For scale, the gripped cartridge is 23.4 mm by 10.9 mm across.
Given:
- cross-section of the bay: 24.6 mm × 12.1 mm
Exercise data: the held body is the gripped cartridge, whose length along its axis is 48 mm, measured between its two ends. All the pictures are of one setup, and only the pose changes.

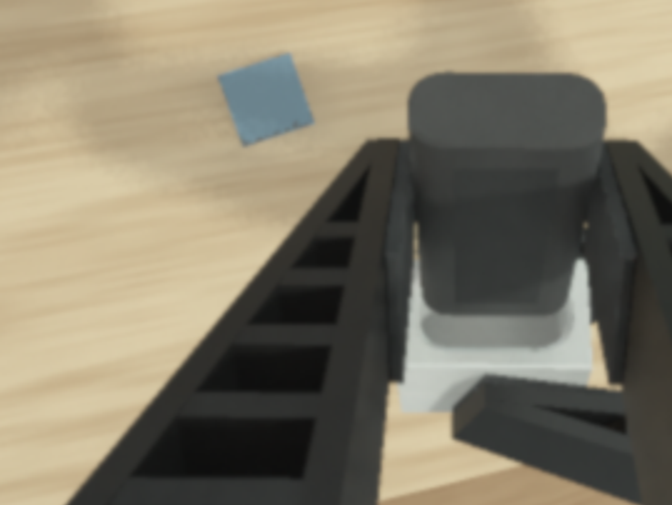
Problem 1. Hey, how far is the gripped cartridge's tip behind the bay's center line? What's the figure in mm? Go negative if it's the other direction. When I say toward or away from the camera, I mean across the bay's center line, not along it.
0.0
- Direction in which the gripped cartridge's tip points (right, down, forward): [0.00, 0.50, 0.87]
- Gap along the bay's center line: 9.8 mm

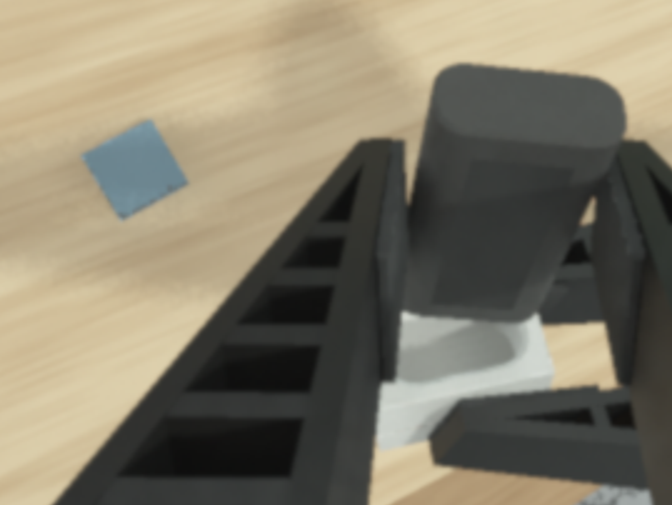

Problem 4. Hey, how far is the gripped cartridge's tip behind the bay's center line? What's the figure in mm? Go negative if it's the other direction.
-1.3
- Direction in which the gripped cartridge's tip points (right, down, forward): [-0.15, 0.53, 0.84]
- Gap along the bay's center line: 22.9 mm

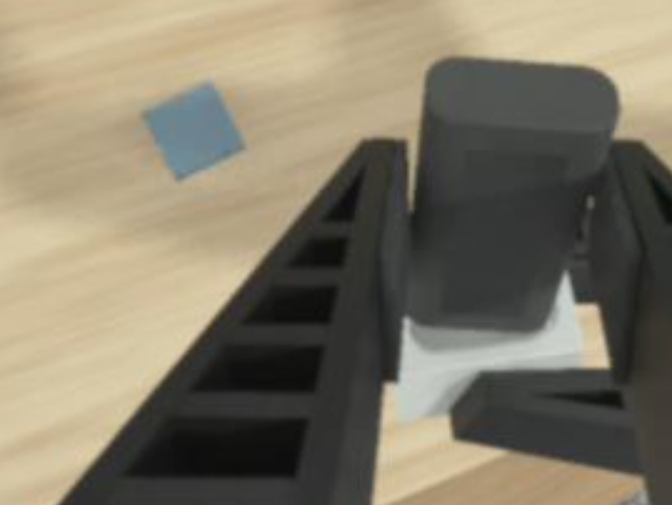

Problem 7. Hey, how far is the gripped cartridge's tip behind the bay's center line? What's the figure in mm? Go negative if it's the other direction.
-4.2
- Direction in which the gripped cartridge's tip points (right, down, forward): [-0.10, 0.59, 0.80]
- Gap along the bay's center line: 11.8 mm

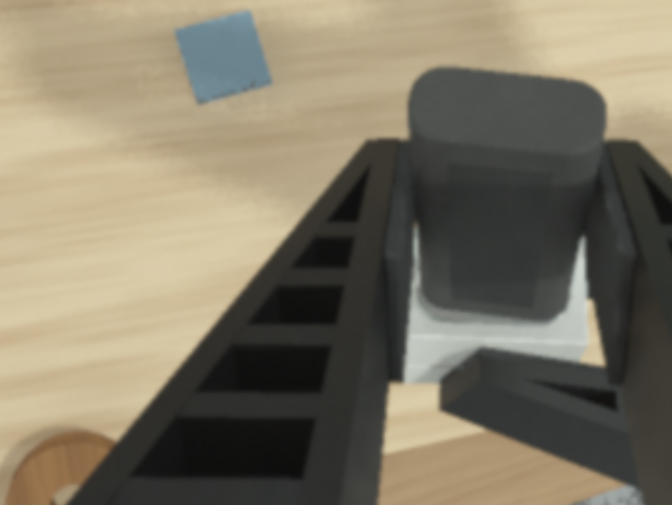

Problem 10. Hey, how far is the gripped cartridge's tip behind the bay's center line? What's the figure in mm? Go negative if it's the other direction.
-3.0
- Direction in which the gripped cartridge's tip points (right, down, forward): [0.00, 0.50, 0.87]
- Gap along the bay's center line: 6.4 mm

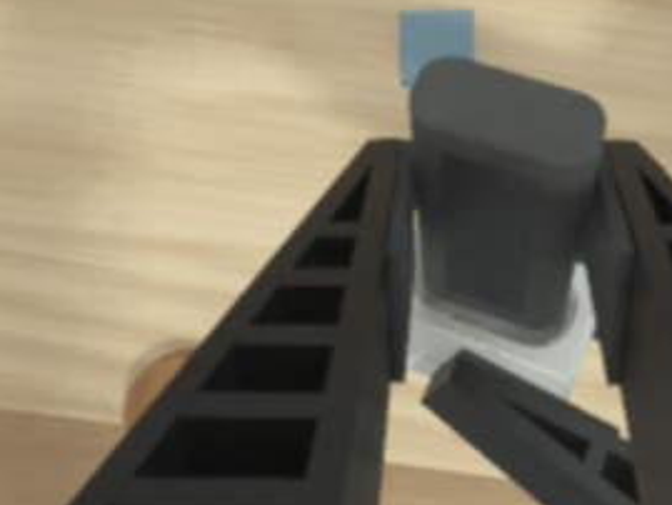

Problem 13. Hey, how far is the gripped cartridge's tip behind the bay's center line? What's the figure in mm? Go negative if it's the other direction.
-0.1
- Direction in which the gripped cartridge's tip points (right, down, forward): [0.00, 0.50, 0.87]
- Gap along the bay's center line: 1.8 mm

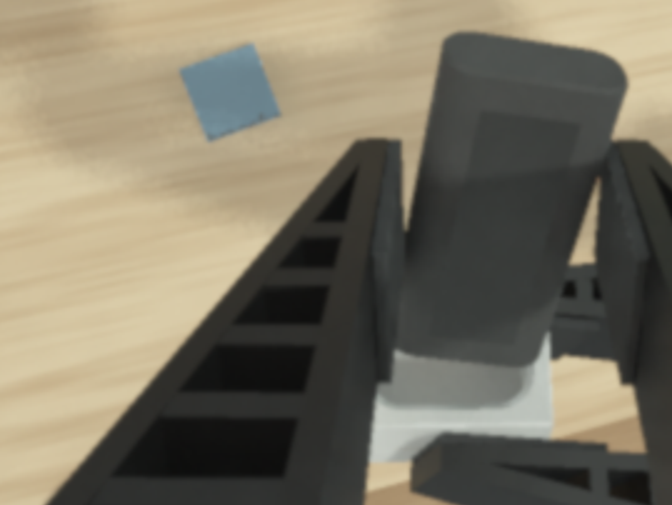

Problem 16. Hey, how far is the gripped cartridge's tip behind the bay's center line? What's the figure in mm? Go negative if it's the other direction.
0.9
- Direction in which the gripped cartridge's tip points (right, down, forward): [-0.18, 0.79, 0.59]
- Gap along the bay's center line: 9.8 mm

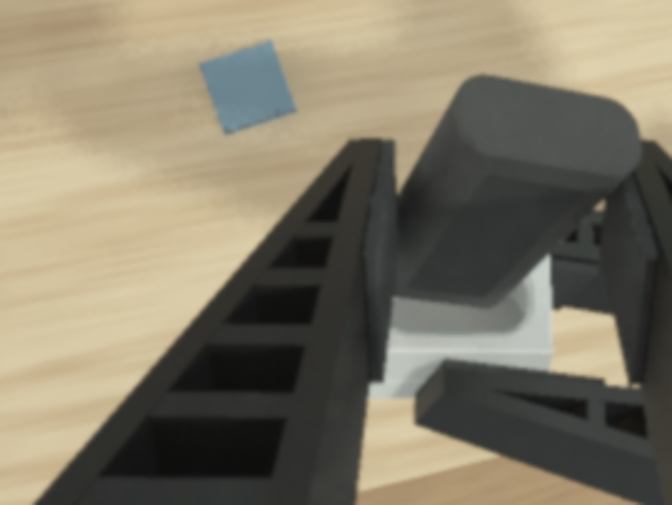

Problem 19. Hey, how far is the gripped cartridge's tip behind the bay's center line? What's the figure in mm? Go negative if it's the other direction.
0.4
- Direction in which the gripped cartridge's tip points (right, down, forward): [-0.29, 0.41, 0.86]
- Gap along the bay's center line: 8.4 mm

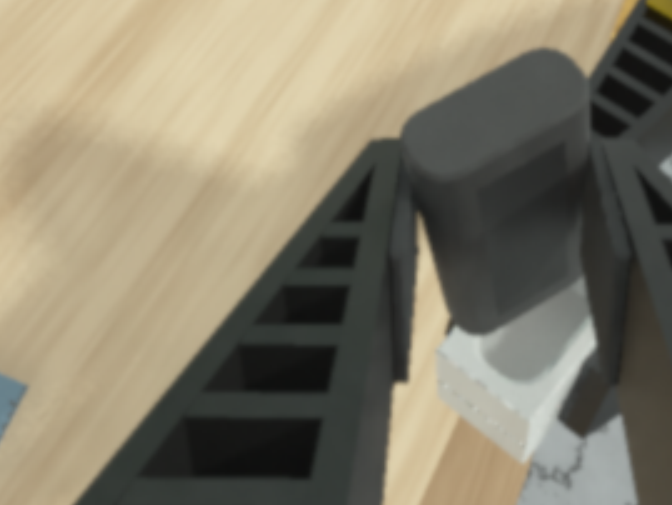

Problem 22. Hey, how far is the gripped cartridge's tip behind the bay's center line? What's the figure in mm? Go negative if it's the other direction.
0.1
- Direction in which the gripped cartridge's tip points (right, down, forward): [0.10, 0.48, 0.87]
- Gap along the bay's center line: 10.2 mm
